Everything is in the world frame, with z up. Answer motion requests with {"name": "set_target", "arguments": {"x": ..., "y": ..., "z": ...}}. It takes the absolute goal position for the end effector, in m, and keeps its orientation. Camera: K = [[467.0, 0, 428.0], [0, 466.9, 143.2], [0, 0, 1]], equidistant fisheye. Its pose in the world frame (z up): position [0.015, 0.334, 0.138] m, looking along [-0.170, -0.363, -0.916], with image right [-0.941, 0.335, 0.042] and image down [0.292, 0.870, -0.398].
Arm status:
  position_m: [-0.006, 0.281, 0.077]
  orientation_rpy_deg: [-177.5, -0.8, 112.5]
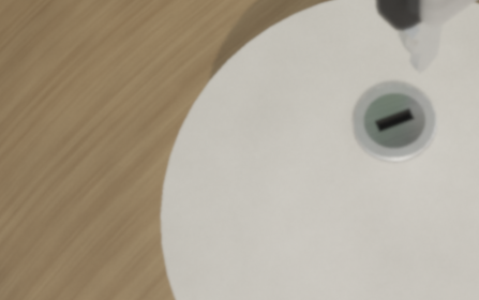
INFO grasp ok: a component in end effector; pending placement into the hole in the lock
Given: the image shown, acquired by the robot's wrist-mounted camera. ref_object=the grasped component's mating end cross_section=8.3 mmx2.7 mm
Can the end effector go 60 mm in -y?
{"name": "set_target", "arguments": {"x": -0.006, "y": 0.221, "z": 0.077}}
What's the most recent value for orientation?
[-177.5, -0.8, 112.5]
